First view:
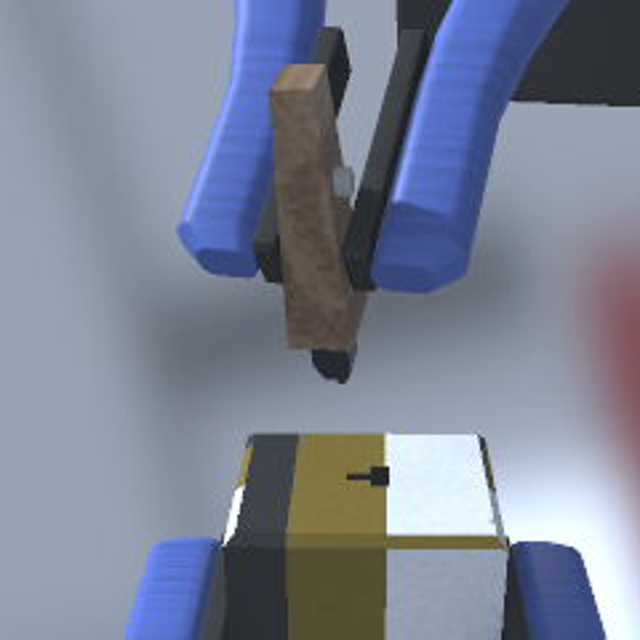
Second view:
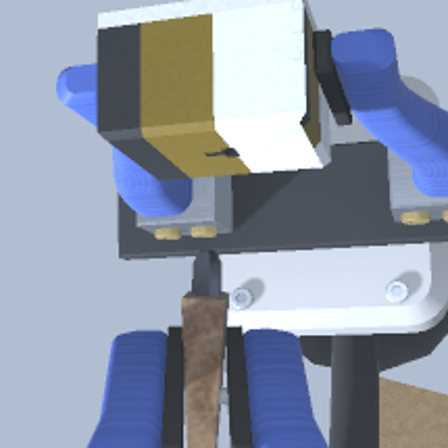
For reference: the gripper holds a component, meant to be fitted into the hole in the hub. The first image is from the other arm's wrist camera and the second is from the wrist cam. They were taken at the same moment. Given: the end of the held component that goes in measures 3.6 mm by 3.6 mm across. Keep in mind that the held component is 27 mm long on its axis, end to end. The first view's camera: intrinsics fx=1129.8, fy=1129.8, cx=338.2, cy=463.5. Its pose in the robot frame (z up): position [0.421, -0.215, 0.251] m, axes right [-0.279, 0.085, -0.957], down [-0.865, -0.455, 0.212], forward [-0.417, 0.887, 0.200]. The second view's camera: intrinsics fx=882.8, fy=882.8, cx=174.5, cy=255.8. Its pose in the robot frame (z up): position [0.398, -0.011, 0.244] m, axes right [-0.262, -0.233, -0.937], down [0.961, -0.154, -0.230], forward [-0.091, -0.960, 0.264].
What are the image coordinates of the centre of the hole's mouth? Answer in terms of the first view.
[368, 476]

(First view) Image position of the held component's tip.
[335, 377]

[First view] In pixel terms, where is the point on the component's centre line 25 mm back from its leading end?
[301, 108]

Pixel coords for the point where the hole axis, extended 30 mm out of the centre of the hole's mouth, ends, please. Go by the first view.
[371, 164]

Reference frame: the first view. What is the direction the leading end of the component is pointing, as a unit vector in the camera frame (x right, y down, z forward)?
[0.10, 0.77, 0.63]

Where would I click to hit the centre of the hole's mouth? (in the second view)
[221, 153]

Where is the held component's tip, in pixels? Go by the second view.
[207, 250]

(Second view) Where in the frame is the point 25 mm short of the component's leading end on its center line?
[203, 440]

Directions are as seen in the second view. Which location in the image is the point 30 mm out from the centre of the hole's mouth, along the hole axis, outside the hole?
[226, 392]

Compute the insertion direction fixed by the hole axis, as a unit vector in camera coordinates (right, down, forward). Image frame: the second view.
[-0.01, -0.99, 0.16]

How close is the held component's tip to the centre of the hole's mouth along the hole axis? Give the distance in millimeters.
11.8 mm

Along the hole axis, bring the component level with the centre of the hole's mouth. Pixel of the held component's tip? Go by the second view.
[205, 162]

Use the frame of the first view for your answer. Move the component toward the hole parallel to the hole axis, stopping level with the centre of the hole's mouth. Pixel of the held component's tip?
[336, 493]

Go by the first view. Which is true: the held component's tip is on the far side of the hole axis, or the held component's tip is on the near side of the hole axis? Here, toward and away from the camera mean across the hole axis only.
near side

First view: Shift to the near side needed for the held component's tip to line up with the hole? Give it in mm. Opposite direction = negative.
-3.4

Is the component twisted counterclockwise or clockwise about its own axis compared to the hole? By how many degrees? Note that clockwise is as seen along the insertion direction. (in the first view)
Hard to tell from this view: probably between 30 degrees clockwise and 1 degree counterclockwise. I'd look again from closer, or from another side.

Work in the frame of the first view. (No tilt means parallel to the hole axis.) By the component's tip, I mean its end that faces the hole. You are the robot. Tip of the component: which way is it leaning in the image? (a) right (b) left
a

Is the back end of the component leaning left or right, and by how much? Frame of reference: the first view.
Left, 6°

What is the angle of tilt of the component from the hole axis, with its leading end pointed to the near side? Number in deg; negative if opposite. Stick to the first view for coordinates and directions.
-13

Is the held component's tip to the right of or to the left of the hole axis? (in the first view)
left
